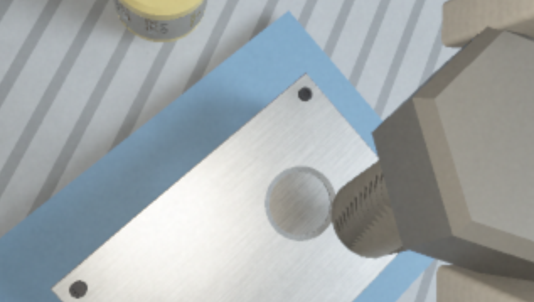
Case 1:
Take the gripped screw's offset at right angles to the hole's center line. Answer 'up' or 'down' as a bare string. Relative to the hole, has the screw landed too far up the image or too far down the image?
down

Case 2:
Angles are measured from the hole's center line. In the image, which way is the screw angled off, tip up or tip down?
Tip down

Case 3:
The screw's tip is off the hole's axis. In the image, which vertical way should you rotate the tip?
Up

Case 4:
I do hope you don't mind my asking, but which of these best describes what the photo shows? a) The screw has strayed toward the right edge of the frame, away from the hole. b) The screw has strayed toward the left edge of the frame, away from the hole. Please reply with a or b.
a

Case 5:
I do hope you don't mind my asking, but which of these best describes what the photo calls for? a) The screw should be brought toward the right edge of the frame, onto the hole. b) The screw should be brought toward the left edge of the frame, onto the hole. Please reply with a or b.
b

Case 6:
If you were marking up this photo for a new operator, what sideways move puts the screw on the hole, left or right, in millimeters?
Left, 4.7 mm
